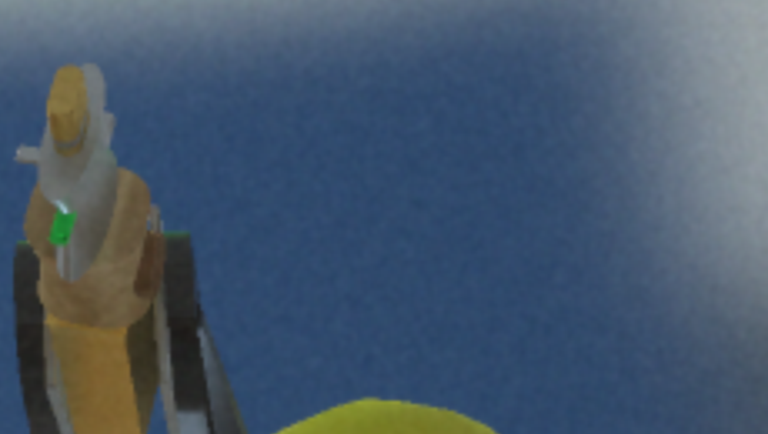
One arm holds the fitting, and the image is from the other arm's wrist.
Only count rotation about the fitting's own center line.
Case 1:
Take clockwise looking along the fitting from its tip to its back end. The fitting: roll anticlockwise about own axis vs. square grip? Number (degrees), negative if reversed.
-14
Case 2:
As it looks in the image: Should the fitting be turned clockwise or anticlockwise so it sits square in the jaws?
anticlockwise
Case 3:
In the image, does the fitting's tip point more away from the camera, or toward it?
toward
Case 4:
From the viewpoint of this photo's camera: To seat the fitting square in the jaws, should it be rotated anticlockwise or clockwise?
anticlockwise
